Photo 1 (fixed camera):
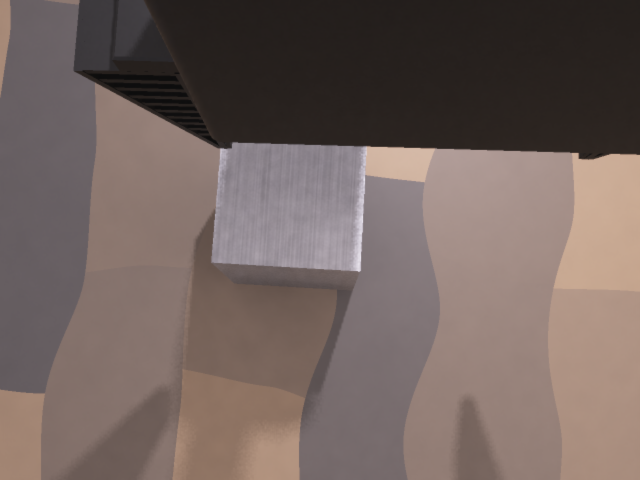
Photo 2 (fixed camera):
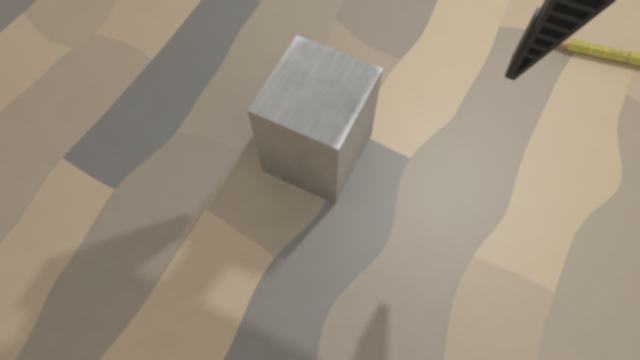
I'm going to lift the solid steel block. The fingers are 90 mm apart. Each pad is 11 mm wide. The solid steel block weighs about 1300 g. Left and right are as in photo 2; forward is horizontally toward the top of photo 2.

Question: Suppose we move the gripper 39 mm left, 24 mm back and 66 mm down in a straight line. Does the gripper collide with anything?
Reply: No
